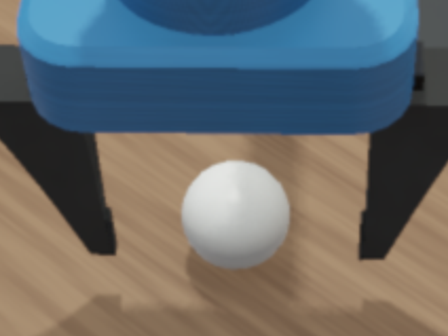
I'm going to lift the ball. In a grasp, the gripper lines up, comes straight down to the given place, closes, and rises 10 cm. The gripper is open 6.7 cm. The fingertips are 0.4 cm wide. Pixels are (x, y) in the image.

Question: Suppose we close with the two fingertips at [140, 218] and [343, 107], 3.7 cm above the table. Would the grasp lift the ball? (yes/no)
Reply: no
